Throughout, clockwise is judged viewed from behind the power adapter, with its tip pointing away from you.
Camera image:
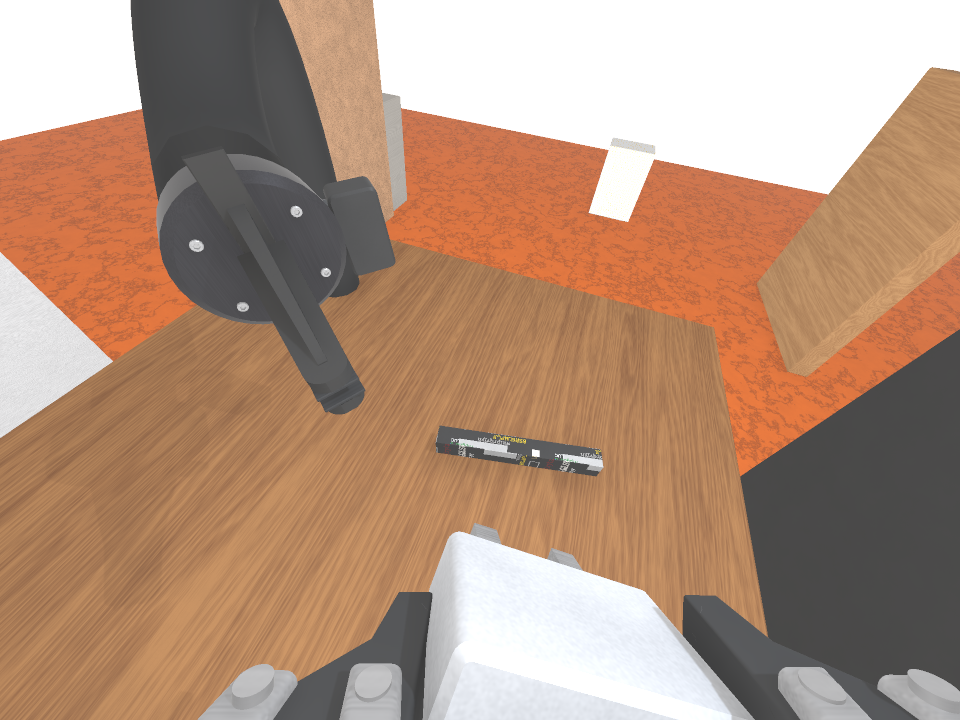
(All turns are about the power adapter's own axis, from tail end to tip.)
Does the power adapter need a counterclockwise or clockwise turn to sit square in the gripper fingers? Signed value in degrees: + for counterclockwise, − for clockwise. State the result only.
19
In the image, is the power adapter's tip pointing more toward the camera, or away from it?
Away
